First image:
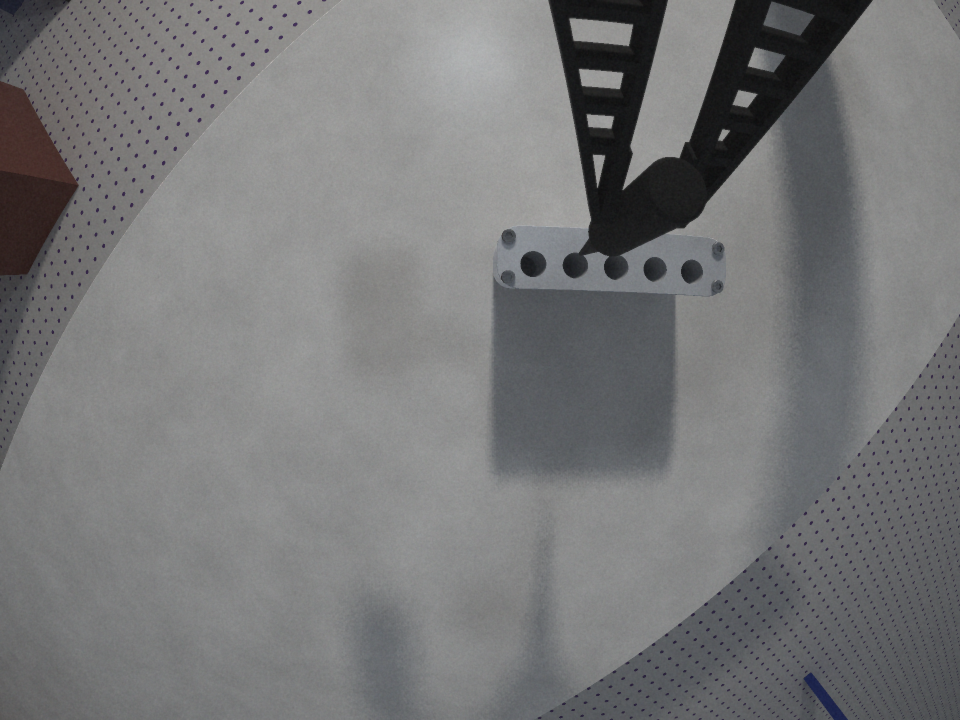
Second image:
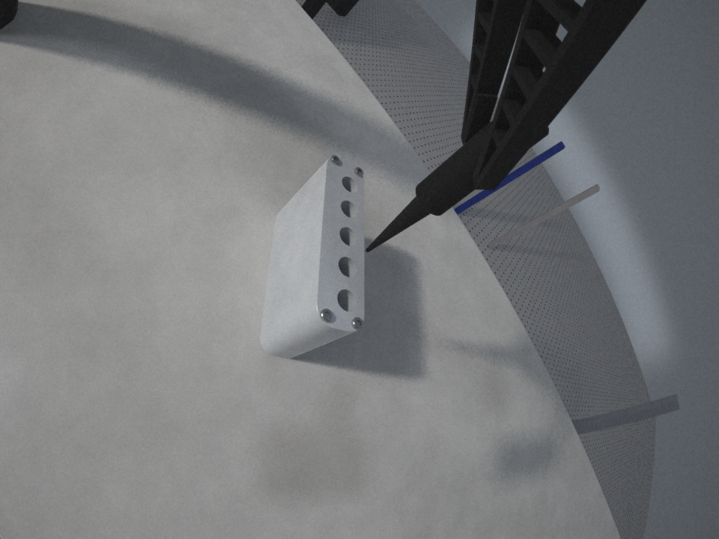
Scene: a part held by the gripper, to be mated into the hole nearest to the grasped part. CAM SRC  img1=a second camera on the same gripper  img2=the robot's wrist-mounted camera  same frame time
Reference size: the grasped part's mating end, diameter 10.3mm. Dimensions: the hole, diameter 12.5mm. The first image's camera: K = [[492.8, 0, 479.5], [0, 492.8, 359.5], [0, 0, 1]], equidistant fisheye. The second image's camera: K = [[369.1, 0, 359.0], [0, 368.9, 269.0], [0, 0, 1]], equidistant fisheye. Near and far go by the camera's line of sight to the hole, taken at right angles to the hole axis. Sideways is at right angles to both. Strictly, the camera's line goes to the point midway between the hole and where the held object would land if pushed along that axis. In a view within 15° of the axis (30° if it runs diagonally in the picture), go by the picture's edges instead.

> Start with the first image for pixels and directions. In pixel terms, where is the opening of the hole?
(575, 265)
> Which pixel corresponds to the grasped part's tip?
(581, 253)
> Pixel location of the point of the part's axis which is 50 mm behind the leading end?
(612, 232)
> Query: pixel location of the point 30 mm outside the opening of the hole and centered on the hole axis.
(588, 262)
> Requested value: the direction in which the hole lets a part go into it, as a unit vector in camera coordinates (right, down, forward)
[0.00, -0.15, 0.99]
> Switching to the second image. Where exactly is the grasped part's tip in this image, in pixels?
(367, 250)
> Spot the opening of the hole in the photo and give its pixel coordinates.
(347, 266)
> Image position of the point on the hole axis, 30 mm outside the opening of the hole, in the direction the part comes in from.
(382, 244)
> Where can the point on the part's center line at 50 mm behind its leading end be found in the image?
(433, 196)
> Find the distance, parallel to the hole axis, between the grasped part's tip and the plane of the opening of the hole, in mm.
23.0 mm
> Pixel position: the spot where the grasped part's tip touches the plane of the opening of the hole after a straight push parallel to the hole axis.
(341, 267)
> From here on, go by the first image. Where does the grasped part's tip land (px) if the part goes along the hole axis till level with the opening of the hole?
(571, 256)
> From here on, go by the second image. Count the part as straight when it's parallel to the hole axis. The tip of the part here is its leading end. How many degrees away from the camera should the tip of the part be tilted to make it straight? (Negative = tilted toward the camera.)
-2.9°
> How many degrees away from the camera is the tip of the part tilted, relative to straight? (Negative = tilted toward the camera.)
2.9°
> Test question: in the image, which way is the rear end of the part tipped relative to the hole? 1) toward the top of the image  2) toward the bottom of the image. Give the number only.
1
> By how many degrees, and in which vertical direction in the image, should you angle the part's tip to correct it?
3.7° up
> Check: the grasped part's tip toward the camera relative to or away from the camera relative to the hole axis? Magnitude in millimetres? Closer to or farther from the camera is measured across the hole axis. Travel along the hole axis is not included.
toward, 4.4 mm
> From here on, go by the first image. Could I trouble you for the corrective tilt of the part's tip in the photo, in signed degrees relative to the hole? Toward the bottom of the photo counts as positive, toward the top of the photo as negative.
-4.6°
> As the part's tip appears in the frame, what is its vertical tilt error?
Tip tilted down
